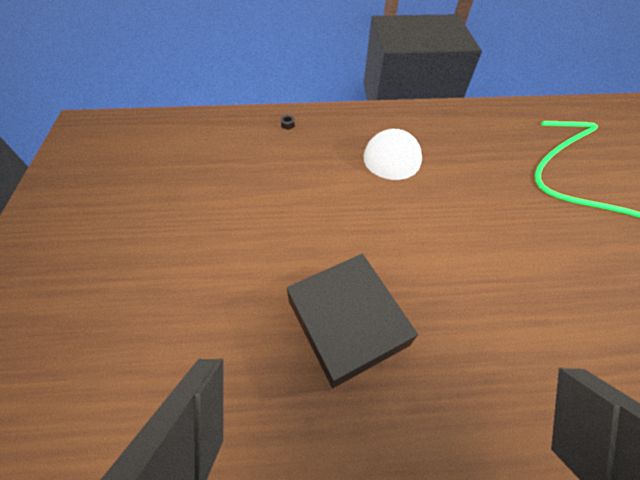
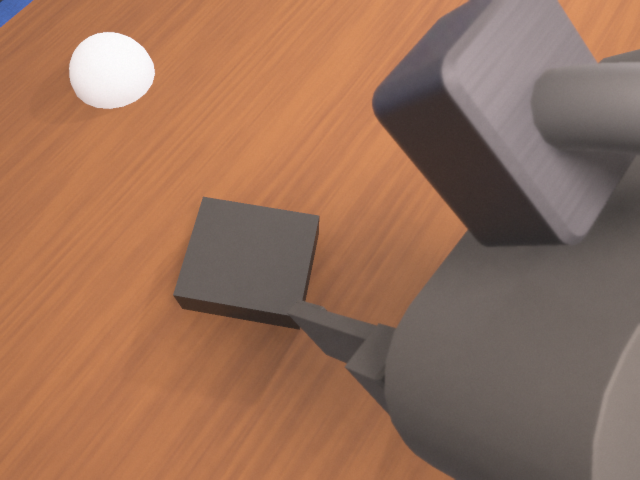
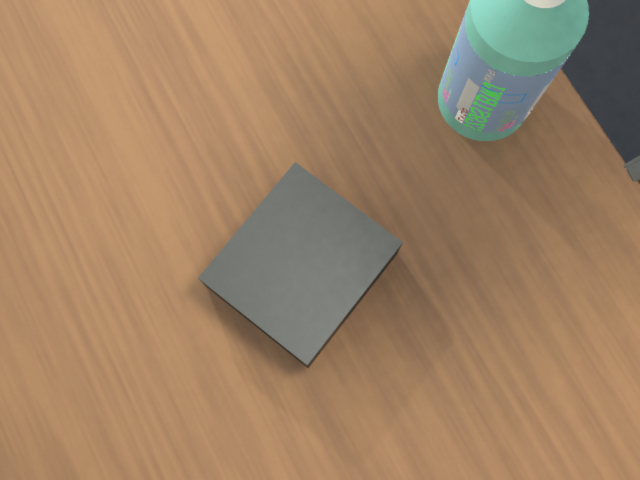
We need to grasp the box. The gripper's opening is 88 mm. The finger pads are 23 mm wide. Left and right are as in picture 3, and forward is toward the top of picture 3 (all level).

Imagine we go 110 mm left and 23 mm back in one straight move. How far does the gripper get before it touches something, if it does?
All the way
